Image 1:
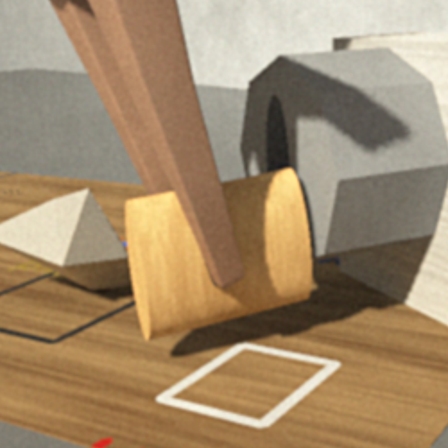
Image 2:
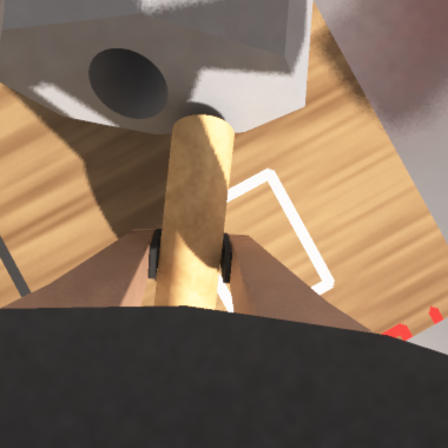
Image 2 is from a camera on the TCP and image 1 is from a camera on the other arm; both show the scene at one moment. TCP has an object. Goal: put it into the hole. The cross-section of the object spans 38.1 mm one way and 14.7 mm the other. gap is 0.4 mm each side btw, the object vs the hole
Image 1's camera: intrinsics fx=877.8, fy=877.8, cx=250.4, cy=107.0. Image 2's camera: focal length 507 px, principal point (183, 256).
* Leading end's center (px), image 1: (297, 234)
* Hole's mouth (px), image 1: (277, 159)
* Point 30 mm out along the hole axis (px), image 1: (183, 171)
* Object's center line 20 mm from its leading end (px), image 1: (233, 248)
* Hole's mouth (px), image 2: (130, 90)
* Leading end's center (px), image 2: (203, 134)
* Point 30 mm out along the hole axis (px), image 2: (117, 238)
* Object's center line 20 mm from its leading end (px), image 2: (194, 217)
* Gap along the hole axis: 2.5 mm
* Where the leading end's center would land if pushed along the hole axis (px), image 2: (204, 124)
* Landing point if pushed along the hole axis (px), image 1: (305, 232)
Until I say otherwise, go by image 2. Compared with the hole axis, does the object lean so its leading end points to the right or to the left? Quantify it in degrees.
1° right
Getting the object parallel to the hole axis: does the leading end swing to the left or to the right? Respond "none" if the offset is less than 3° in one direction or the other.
none
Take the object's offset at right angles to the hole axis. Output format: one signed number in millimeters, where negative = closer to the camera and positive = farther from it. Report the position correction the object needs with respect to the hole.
-18.5
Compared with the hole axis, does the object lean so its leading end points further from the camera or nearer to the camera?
Nearer
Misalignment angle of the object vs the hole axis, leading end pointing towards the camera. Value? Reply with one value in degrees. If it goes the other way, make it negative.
4
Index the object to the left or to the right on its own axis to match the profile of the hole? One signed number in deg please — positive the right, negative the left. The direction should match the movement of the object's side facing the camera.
2
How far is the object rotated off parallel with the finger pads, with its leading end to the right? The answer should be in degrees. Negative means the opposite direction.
2
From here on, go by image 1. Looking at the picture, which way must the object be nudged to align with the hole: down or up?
Up
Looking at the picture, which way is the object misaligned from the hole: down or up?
Down
